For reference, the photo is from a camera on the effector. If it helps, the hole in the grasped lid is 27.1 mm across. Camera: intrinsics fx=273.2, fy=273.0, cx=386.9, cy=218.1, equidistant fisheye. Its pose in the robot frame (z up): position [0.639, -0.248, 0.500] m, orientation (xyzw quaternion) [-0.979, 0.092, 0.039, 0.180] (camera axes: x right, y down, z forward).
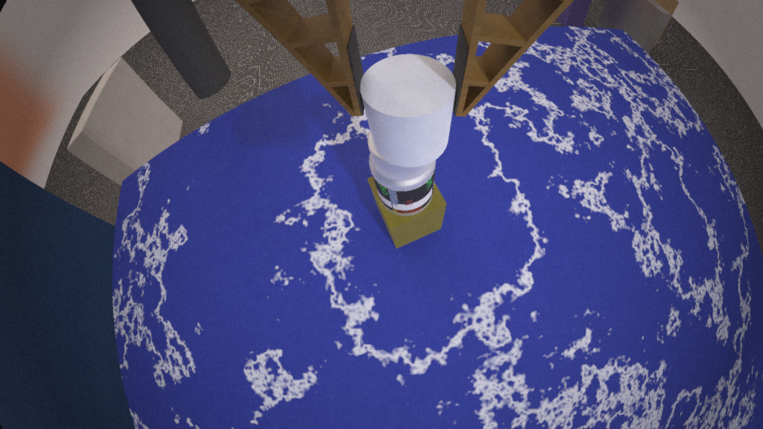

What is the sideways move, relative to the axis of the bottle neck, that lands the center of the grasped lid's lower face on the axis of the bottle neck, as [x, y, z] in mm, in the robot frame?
[-4.3, 0.6, 0.0]

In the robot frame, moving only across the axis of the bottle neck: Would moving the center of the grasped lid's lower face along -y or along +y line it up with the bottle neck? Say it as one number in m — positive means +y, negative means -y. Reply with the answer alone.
+0.0006

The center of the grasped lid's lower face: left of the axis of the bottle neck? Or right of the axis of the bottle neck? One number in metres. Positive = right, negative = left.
+0.0043

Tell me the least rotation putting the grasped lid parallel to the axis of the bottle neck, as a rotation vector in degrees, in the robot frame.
[-1, 0, 0]

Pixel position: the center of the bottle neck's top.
(399, 136)

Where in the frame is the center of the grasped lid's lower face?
(410, 135)

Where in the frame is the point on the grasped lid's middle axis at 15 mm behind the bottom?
(409, 110)

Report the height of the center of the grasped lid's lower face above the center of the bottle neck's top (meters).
0.0005

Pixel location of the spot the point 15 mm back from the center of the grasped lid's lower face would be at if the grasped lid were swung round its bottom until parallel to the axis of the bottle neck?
(408, 110)

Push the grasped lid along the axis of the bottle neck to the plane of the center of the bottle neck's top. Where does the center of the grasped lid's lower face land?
(410, 136)
